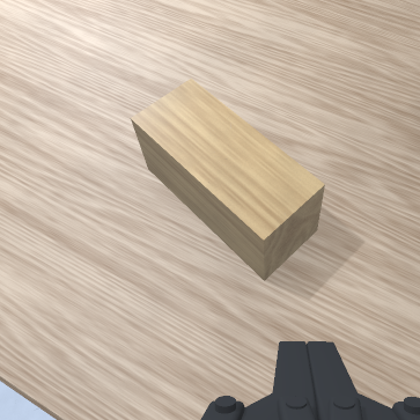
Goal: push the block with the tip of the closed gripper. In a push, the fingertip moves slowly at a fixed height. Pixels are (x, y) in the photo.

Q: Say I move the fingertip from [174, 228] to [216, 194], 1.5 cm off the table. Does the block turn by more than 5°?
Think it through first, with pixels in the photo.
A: In the photo, it goes mostly right.
The center of mass is at [226, 175]. Projected to the push's height, it's at [227, 186].
The push's line passes through the center of mass.
Pushing right, through the center of mass, slides it with almost no turn.
Answer: No
